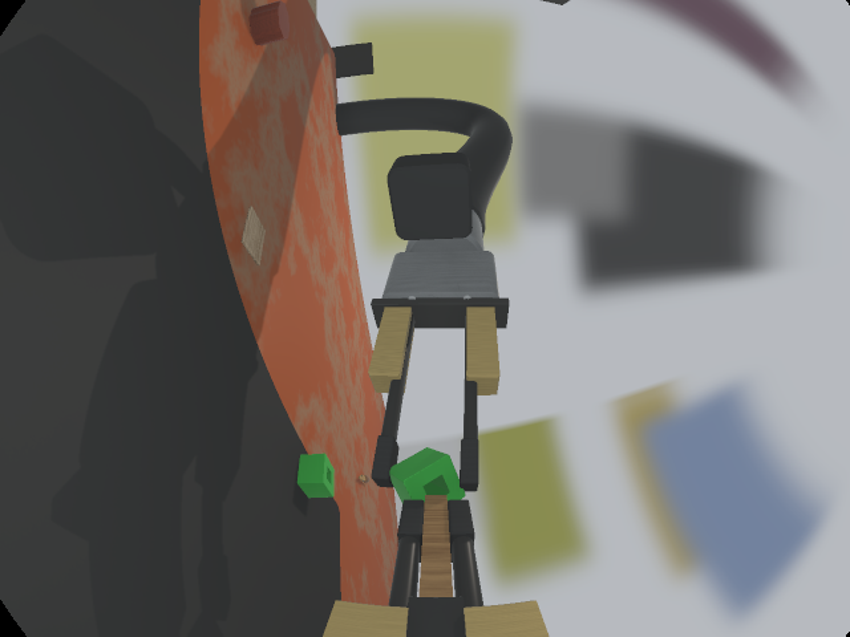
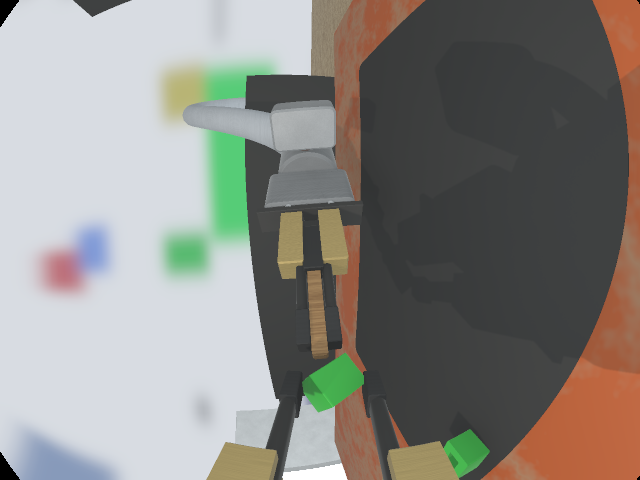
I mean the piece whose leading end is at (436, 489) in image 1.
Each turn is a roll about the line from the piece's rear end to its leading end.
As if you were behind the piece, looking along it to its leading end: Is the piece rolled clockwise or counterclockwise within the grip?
clockwise
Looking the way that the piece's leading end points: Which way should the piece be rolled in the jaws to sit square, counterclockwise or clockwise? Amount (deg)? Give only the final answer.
counterclockwise, 25 deg
